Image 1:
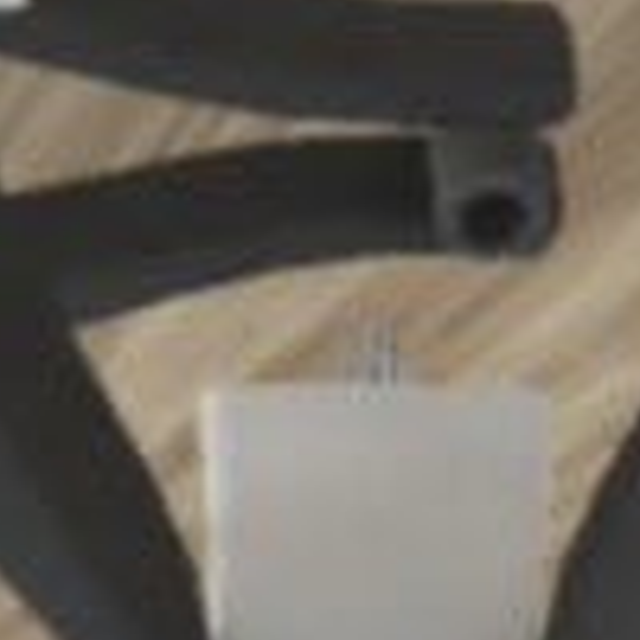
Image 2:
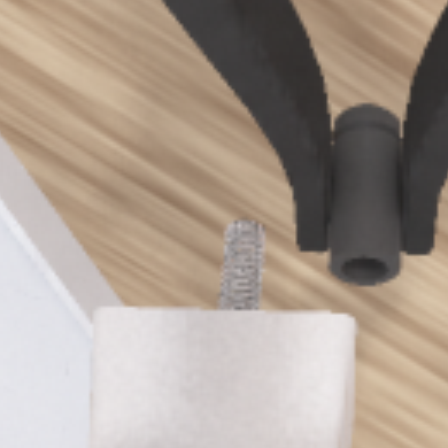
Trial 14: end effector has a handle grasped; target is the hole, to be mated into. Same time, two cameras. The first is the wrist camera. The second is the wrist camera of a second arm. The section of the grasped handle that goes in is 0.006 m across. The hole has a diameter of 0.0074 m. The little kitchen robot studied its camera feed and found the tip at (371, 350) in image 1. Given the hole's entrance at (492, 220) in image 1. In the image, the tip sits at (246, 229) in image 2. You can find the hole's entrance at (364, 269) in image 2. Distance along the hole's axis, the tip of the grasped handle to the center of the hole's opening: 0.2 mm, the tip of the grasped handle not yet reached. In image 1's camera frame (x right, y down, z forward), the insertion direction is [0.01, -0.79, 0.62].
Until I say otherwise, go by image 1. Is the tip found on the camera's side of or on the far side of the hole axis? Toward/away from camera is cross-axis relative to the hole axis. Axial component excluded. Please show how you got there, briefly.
Image 1: tip at (371, 350), hole at (492, 220)
Image 2: tip at (246, 229), hole at (364, 269)
Let g be the gap along the axis, d the offset away from image 1's camera, and s the offset to the right in image 1
s ≈ -13.0 mm
In image 1 it looks 12.2 mm out along the axis: 0.64 g + 0.76 d + 0.04 s = 12.2
In image 2 it looks -17.5 mm across the axis (right is positive): -1.0 d + 0.09 s = -17.5
Solving: g = 0.5 mm, d = 16.3 mm
Answer: Far side
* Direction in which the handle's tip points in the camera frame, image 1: [0.01, -0.79, 0.62]
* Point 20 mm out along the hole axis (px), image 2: (362, 390)
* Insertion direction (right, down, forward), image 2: [0.04, -0.83, 0.56]
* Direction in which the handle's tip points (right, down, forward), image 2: [0.05, -0.82, 0.57]
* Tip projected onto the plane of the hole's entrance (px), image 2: (246, 228)
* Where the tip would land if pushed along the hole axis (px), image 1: (371, 349)

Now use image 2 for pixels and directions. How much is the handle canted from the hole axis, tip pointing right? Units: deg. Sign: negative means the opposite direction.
0

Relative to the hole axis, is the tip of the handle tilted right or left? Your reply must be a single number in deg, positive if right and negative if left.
0
